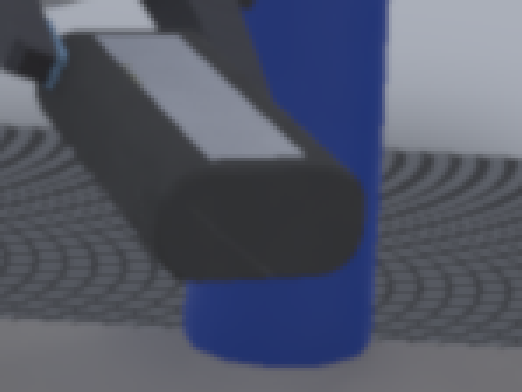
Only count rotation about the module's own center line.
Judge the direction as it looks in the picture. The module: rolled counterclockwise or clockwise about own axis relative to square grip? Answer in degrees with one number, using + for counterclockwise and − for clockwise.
19
